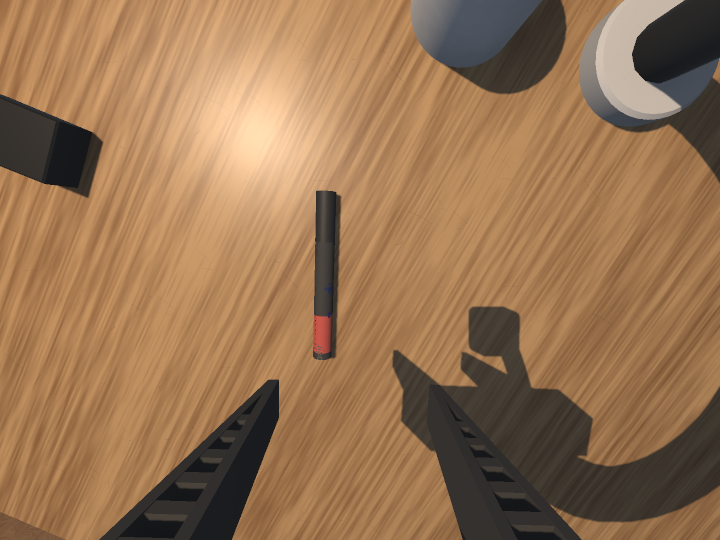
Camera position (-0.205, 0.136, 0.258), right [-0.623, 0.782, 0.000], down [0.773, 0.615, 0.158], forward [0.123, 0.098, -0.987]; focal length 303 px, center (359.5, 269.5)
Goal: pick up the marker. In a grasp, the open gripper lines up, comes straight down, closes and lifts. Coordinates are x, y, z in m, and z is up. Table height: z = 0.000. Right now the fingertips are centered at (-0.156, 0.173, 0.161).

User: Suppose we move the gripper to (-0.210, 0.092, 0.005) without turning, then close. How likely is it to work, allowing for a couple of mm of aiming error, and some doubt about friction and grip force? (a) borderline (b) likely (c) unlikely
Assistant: a

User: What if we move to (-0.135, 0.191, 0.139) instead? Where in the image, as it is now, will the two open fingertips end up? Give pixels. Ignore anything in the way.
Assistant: (297, 427) and (417, 431)

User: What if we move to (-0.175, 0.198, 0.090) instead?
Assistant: (364, 328) and (454, 331)
